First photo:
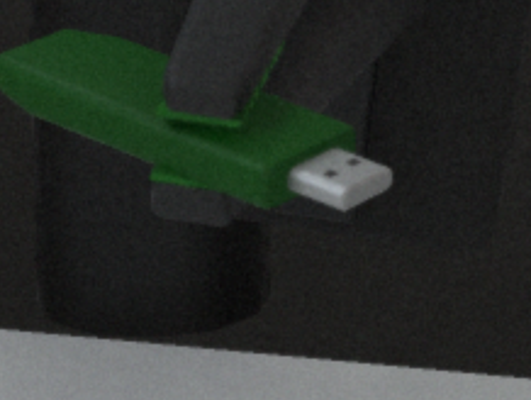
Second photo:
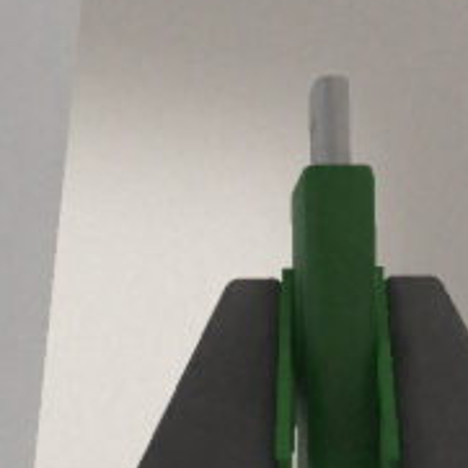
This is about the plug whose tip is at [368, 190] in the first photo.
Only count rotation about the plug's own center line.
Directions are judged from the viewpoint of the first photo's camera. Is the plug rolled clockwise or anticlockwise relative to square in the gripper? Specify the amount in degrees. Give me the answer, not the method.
Anticlockwise, 5°

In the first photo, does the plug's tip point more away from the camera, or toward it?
Toward
